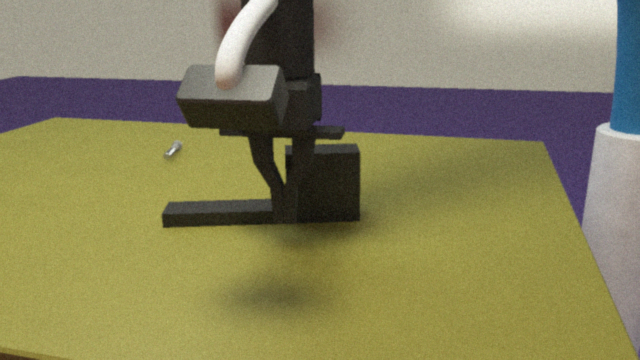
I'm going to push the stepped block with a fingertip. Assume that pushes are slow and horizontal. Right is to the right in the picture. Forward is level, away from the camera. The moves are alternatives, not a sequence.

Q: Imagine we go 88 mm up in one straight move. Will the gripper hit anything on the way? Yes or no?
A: No

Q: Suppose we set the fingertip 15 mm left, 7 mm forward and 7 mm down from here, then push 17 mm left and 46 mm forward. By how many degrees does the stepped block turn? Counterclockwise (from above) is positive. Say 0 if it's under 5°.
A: -24

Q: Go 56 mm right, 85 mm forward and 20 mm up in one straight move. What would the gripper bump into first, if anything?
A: The stepped block

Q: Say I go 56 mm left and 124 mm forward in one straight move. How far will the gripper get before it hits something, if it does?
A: About 31 mm
